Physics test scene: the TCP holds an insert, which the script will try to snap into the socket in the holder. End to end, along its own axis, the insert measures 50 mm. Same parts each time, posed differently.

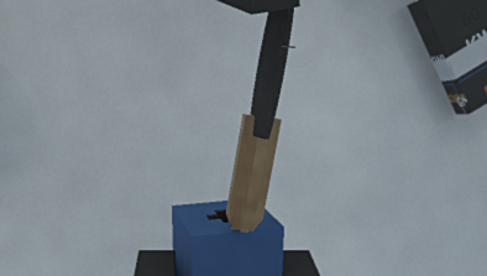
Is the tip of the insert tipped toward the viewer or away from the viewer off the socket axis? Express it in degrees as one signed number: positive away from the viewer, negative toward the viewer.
-8
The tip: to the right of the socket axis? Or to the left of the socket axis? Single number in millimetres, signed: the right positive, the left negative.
2.9
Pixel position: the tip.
[241, 229]
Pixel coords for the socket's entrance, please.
[225, 215]
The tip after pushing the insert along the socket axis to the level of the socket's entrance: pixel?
[241, 232]
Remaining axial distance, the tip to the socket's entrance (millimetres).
0.5 mm

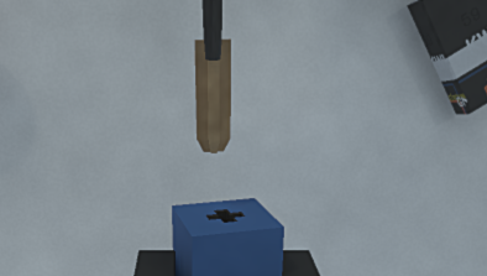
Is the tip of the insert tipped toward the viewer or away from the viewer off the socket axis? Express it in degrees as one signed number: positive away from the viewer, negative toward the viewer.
-2
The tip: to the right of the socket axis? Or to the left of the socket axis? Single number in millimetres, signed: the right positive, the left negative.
-2.2
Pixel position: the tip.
[213, 151]
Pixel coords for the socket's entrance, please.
[225, 215]
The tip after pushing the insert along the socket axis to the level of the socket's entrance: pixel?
[213, 208]
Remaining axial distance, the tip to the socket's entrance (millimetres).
10.8 mm

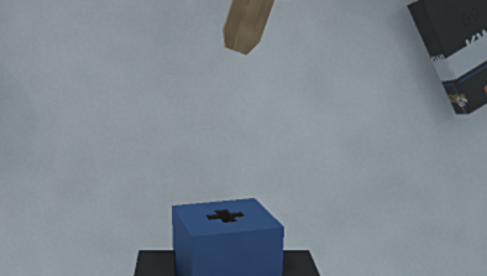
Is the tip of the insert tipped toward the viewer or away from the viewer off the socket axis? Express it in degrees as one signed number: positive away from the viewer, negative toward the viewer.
-8
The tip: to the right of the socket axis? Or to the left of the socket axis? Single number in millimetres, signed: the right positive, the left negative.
1.3
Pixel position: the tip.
[235, 51]
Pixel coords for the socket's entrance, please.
[225, 215]
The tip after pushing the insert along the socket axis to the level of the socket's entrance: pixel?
[232, 220]
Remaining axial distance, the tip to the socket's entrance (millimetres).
28.3 mm

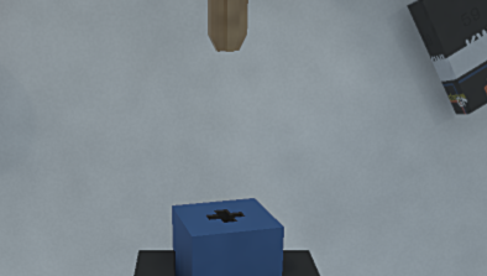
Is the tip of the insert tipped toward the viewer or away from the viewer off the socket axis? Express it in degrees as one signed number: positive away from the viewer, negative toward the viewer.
0
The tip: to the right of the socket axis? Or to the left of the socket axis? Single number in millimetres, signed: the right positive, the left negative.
0.0
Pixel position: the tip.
[227, 50]
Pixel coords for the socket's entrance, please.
[225, 215]
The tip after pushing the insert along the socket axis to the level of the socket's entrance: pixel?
[225, 215]
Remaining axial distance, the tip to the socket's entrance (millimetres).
28.1 mm

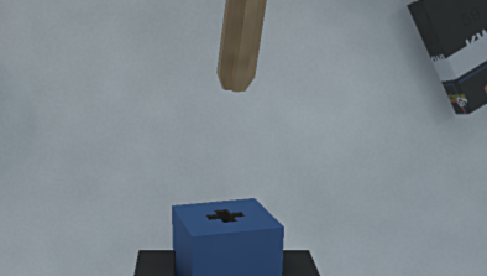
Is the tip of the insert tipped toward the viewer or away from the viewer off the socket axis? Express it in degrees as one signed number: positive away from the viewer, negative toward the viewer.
-2
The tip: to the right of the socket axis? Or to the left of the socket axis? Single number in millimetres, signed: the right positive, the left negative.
1.1
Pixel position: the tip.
[233, 90]
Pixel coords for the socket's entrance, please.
[225, 215]
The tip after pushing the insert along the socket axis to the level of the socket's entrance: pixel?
[231, 219]
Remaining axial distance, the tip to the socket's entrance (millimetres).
22.2 mm
